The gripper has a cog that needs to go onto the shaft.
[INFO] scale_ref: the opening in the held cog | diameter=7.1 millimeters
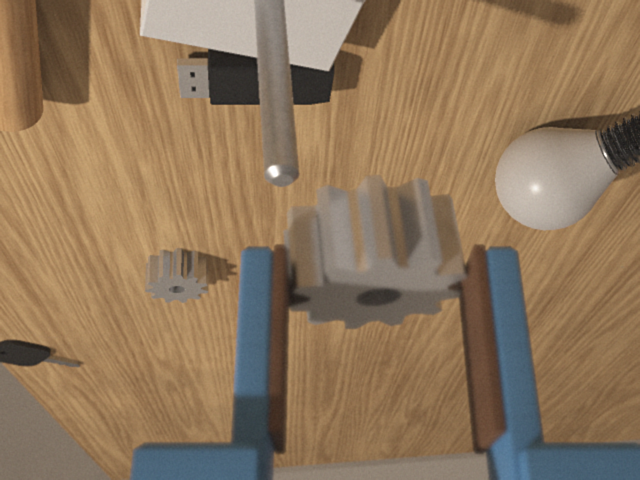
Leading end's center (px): [368, 220]
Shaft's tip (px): [282, 180]
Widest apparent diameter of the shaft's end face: 22 px
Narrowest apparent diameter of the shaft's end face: 12 px
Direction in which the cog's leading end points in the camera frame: [-0.09, -0.89, 0.45]
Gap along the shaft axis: 21 mm
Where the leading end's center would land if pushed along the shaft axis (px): [354, 120]

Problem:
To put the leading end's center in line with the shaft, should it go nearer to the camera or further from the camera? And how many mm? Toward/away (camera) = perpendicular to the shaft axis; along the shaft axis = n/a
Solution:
Further, 16 mm

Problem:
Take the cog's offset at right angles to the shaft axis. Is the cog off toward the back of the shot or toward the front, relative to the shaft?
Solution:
Toward the front

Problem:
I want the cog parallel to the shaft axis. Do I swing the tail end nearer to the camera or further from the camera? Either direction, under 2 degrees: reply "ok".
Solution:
Nearer

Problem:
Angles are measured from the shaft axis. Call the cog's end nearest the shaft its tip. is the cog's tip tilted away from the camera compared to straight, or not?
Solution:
no

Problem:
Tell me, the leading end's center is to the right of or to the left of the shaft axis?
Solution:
Right
